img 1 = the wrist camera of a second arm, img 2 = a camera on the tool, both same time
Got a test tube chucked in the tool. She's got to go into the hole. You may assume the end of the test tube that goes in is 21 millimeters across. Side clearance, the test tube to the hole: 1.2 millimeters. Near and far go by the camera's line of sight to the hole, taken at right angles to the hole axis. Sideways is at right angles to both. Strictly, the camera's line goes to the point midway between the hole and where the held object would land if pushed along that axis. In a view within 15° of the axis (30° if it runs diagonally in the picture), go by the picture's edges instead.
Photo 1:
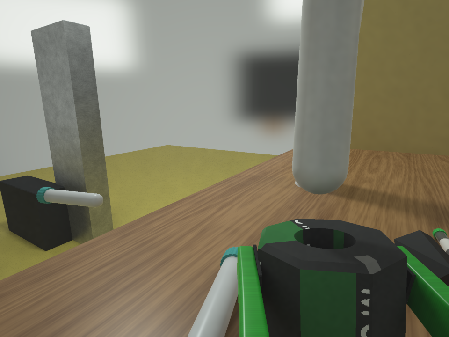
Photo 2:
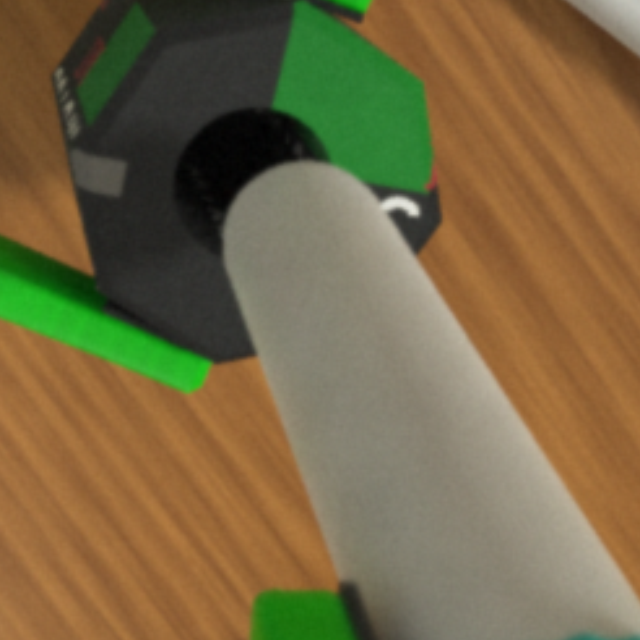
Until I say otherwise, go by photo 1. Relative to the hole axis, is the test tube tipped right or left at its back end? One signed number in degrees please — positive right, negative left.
+4.2
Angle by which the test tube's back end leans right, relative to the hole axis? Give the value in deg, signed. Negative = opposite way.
+4.2
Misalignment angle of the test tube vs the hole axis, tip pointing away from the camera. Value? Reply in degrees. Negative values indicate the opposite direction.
-2.6
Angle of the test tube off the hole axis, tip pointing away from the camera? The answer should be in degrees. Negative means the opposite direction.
-2.6
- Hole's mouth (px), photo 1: (323, 237)
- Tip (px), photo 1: (317, 193)
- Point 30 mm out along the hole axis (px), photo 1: (323, 163)
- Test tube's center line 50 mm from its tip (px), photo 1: (326, 65)
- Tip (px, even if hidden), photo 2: (290, 212)
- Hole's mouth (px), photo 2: (253, 185)
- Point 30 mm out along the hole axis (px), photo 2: (299, 257)
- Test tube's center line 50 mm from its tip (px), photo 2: (387, 408)
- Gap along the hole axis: 0.0180 m
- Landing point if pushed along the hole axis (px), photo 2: (263, 173)
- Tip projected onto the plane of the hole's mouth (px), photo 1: (317, 237)
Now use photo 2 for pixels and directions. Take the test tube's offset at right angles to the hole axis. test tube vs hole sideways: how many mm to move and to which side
1.4 mm, left
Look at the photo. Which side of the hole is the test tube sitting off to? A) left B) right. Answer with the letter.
B
